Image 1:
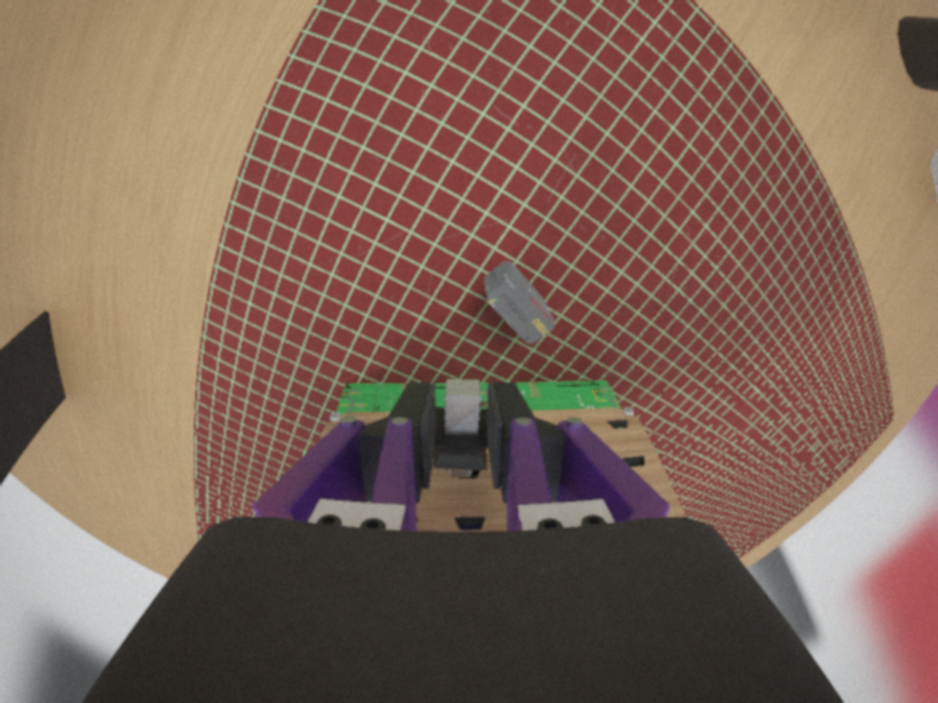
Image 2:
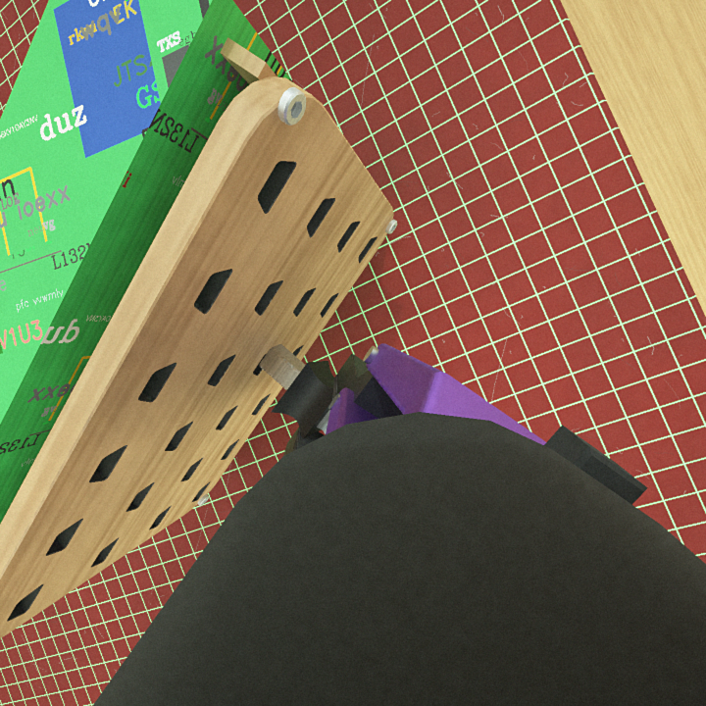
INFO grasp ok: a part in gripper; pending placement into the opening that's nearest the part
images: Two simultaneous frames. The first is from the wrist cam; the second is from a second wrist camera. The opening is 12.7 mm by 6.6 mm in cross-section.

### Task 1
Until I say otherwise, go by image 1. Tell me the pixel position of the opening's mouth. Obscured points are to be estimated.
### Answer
(467, 472)

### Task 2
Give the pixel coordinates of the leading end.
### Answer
(459, 472)

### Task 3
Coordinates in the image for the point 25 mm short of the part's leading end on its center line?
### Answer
(461, 437)

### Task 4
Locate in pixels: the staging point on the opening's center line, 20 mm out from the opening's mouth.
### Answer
(468, 444)

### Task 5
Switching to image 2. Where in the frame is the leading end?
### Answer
(268, 356)

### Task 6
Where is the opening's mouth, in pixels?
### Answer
(262, 363)

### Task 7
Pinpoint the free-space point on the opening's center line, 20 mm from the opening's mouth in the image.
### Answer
(302, 396)

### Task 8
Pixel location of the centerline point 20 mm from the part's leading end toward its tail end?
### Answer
(307, 390)

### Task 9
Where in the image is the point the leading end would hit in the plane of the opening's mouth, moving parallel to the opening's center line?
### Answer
(267, 355)

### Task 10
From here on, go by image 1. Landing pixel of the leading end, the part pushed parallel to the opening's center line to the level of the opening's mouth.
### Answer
(459, 472)

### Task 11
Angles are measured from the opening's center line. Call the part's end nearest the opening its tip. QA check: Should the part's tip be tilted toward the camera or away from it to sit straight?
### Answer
The tip should be tilted 2° toward the camera.

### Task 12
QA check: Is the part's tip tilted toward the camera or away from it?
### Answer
The tip is tilted 2° away from the camera.

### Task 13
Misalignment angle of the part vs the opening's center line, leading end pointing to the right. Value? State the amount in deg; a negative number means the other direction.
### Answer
-1

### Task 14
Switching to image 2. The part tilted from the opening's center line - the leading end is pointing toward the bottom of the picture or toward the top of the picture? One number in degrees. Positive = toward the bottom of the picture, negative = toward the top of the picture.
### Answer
-1
